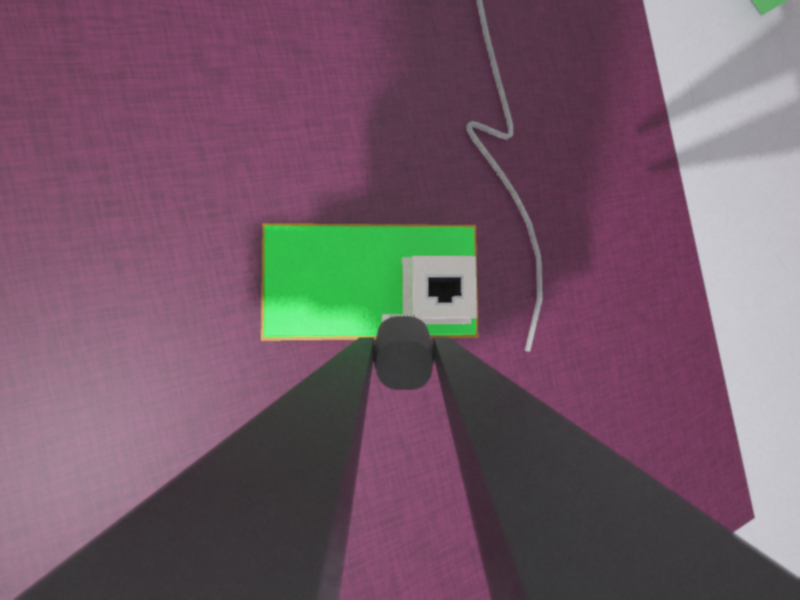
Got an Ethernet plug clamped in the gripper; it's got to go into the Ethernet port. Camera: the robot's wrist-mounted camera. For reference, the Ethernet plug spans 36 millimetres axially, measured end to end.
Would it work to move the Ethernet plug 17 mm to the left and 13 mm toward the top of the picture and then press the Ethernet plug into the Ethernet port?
Not yet. That move goes the wrong way. Swing the Ethernet plug's back end 4° to the right and 15° toward the top of the picture, pivoting on its tip. Shift the Ethernet plug 17 mm to the right and 13 mm toward the top of the picture. Then slide it straight in.

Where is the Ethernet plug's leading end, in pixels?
[402, 324]

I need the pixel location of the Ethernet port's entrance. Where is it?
[444, 286]

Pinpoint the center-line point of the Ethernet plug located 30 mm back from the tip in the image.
[403, 356]

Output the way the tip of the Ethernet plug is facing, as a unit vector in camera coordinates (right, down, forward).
[0.00, -0.19, 0.98]

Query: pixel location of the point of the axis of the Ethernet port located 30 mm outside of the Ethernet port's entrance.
[465, 277]

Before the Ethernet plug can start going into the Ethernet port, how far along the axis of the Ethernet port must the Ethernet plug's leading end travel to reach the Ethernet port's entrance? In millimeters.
Hard to tell when looking along the axis: probably 6 to 22 mm. A look from the side would help.

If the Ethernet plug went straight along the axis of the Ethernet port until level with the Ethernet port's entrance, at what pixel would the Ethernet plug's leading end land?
[397, 324]

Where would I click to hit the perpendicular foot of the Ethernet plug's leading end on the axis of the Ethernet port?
[456, 281]
